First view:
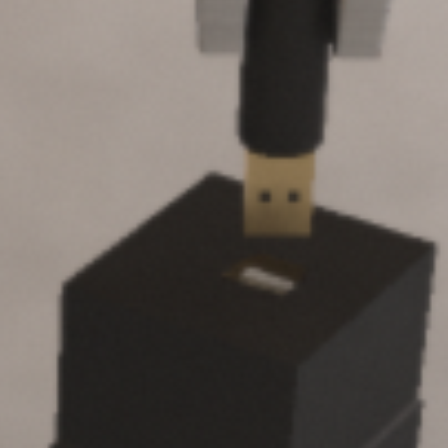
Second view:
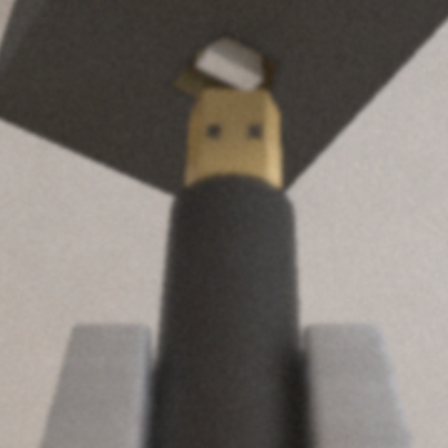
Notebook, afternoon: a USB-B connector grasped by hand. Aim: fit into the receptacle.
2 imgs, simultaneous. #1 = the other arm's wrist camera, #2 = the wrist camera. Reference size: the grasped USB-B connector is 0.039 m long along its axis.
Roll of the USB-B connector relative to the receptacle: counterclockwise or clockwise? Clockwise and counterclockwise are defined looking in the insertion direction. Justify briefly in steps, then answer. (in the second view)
Across its tip, its midline runs from (191, 116) to (278, 118)
Matched to the receptacle, that would run from (198, 99) to (270, 135)
So it's rolled about 33° counterclockwise
So: Counterclockwise
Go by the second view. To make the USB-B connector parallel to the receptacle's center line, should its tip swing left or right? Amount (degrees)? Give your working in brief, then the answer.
Tip at (235, 117)
30 mm back along its center line: (226, 420)
If it were straight, that would be at (238, 410)
The difference has a component of 11.3 px left
At about 14.86 px/mm, that's 11.3 / 14.86 = 0.8 mm
Its back end leans asin(0.8 / 30) = 2° that way, so its tip points right
So: Left, 2°
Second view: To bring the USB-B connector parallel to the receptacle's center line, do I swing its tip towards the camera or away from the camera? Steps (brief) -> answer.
Tip at (235, 117)
30 mm back along its center line: (226, 420)
If it were straight, that would be at (238, 410)
The difference has a component of 10.3 px away from the camera
At about 8.59 px/mm, that's 10.3 / 8.59 = 1.2 mm
Its back end leans asin(1.2 / 30) = 2° that way, so its tip points towards the camera
So: Away
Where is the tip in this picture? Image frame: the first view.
(275, 220)
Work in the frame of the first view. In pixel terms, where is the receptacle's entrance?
(267, 273)
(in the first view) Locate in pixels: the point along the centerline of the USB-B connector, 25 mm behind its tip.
(286, 42)
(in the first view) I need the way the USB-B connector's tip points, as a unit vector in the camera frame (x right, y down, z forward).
[0.01, 0.83, 0.56]
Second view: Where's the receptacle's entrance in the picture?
(229, 77)
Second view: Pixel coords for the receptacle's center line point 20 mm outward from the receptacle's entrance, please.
(230, 227)
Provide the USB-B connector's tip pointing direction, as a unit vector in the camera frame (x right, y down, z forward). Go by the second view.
[0.02, -0.61, 0.79]
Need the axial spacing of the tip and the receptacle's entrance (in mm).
7.1 mm
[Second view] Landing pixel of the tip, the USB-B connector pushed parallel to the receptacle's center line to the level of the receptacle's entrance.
(234, 70)
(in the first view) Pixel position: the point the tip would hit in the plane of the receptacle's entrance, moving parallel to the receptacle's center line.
(271, 269)
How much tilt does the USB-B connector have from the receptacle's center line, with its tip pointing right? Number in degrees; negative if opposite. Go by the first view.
1
